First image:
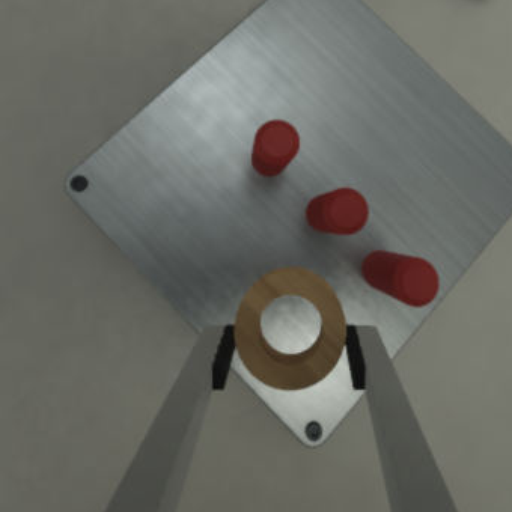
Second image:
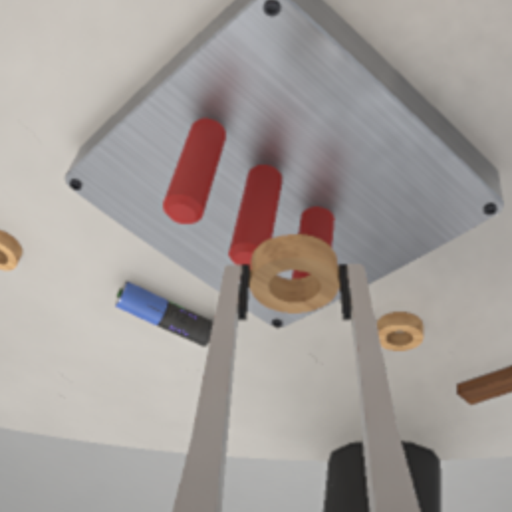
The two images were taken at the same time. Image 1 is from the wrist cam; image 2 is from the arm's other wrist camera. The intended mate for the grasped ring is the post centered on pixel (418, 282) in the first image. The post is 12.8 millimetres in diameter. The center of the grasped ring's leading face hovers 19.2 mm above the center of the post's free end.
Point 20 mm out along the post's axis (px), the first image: (448, 292)
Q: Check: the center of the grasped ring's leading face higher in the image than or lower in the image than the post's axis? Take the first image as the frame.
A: Lower
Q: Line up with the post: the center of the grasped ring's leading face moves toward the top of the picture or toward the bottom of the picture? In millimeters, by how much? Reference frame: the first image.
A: Up, 5.5 mm
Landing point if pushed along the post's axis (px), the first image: (283, 307)
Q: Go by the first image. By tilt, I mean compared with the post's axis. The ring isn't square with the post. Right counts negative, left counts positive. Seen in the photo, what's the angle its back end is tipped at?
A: 6.7°
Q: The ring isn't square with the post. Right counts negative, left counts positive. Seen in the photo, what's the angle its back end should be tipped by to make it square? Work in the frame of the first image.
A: -6.7°
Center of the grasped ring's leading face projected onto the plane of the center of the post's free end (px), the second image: (301, 212)
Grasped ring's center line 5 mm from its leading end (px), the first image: (290, 326)
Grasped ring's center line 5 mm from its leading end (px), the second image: (294, 277)
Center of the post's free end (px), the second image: (181, 214)
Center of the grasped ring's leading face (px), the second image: (294, 262)
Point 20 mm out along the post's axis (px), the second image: (165, 264)
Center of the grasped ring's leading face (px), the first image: (291, 321)
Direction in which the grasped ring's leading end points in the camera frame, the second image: [-0.01, -0.58, 0.82]
